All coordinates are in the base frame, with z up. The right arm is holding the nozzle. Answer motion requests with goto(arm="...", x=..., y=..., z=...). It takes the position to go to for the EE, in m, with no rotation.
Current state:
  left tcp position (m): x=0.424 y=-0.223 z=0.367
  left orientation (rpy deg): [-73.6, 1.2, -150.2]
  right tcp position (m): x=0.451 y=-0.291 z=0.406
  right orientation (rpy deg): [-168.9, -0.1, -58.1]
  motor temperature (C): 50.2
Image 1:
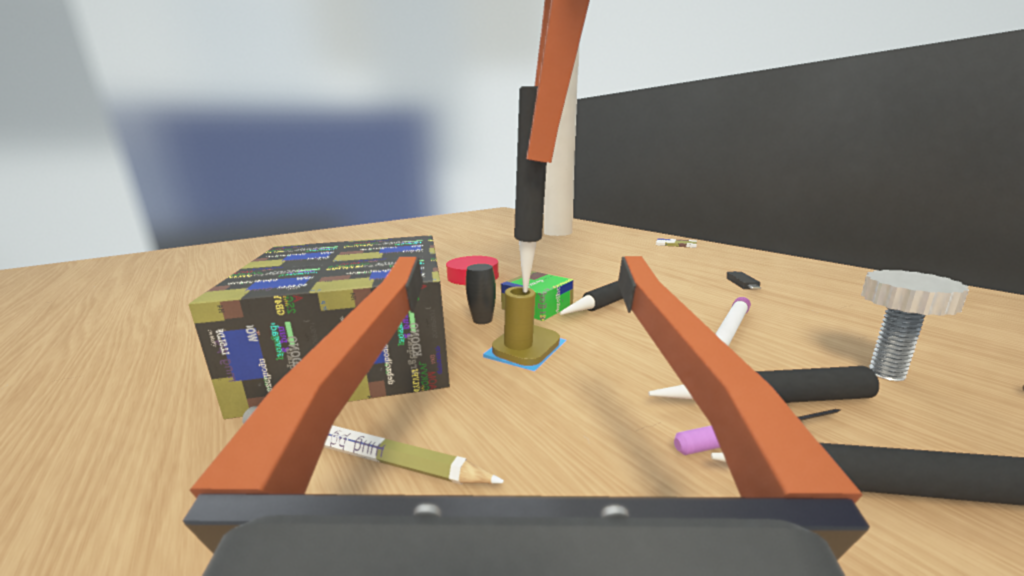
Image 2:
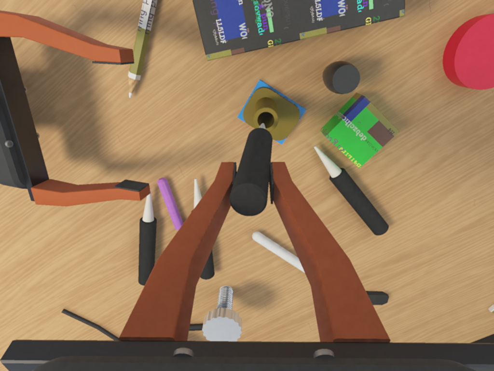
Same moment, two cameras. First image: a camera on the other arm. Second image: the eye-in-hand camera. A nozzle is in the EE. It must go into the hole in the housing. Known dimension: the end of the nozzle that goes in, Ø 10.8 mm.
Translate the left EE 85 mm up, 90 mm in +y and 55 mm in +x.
goto(arm="left", x=0.479, y=-0.133, z=0.452)
